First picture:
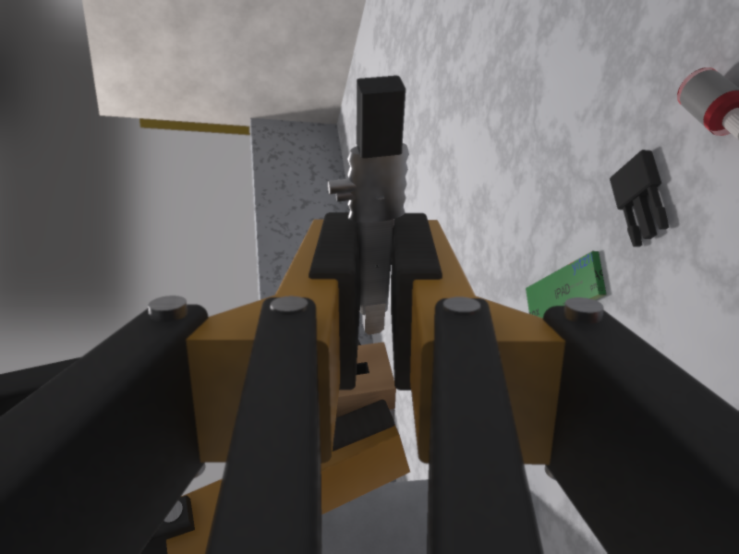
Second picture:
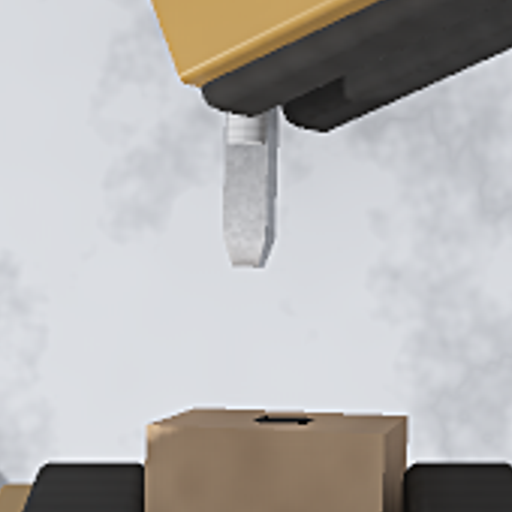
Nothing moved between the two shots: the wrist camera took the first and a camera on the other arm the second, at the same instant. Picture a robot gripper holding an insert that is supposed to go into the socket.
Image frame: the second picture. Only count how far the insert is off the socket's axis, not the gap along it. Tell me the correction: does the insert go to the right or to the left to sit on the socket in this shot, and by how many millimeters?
To the right, 2.3 millimeters
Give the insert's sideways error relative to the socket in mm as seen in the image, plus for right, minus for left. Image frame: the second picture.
-2.3 mm
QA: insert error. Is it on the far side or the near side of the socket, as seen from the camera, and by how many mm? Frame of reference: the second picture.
Far side, 4.5 mm
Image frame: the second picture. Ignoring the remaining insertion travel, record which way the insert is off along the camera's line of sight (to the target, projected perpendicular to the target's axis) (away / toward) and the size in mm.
Away, 4.5 mm
